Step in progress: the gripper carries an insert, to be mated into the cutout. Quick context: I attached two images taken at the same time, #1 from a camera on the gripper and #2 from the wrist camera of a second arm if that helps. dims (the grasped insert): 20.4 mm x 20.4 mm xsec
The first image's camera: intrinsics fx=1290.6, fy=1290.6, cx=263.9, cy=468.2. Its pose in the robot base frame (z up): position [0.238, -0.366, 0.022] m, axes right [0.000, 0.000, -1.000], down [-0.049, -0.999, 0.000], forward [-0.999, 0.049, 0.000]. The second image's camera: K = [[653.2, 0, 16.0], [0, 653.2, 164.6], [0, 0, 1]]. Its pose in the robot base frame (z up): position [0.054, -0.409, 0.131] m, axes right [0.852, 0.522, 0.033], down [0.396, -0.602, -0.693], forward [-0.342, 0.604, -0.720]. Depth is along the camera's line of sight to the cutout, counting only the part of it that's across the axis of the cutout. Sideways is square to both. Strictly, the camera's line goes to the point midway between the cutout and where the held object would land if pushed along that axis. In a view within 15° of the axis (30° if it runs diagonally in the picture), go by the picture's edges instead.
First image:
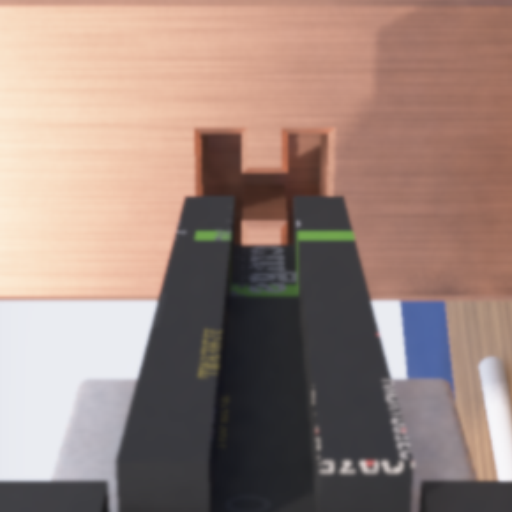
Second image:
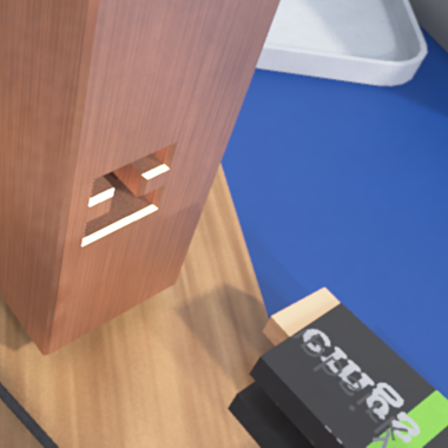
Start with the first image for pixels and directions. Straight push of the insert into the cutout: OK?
Yes. It's lined up and straight, so guide it straight in.
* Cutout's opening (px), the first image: x=264, y=198
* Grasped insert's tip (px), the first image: x=264, y=273
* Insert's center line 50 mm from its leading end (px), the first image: x=264, y=412
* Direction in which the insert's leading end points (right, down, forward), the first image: [0.00, -0.41, 0.91]
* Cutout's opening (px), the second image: x=128, y=195
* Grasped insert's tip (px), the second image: x=282, y=356
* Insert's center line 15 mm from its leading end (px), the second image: x=349, y=426
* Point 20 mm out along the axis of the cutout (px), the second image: x=188, y=258
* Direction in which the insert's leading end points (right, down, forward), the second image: [-0.52, -0.63, 0.58]
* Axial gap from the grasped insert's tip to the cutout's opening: 45.5 mm
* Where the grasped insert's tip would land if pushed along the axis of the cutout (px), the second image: x=128, y=195
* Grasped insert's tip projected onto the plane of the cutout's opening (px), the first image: x=264, y=198
